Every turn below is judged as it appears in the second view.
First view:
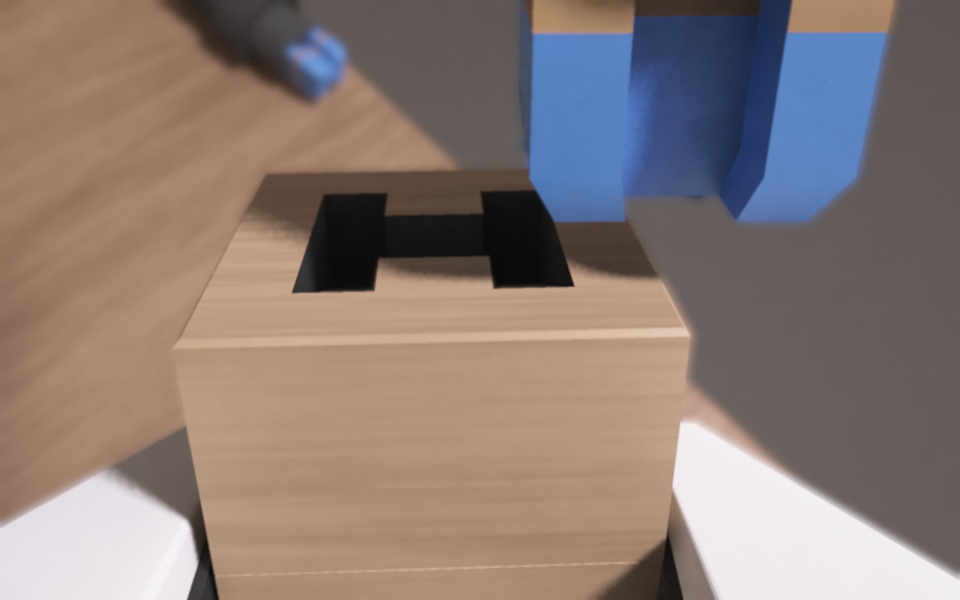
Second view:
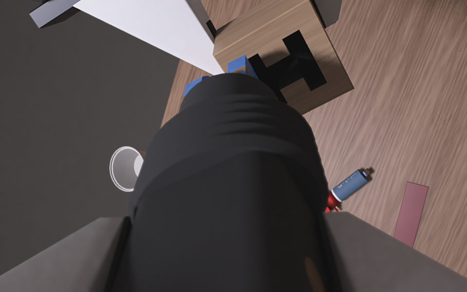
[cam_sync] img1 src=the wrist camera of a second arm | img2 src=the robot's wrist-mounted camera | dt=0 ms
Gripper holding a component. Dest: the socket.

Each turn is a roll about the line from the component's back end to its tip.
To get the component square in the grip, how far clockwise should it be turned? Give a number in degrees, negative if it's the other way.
27.0
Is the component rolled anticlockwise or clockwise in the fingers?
anticlockwise
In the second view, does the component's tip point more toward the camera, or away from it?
away
